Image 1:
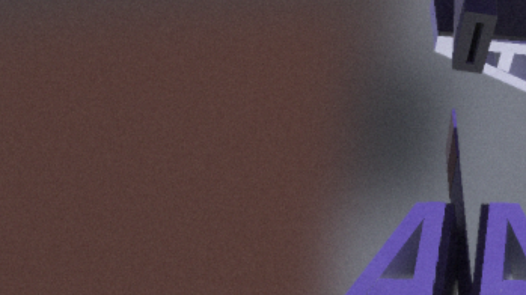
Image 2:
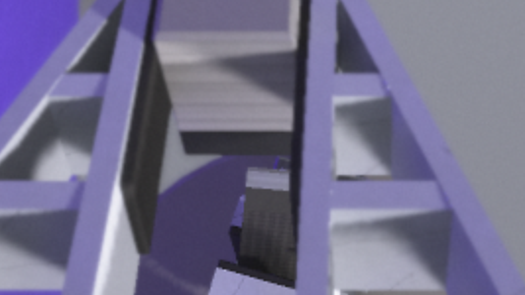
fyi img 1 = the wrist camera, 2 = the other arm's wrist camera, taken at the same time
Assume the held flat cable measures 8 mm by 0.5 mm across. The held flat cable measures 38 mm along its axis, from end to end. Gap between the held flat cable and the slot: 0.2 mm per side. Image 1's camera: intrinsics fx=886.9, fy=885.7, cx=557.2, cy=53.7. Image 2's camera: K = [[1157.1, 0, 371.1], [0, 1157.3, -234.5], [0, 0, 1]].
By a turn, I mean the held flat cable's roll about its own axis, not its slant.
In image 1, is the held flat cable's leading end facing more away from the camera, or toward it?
Away
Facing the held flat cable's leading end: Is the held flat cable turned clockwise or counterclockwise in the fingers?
Counterclockwise
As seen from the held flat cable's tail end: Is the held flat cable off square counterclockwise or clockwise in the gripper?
Clockwise
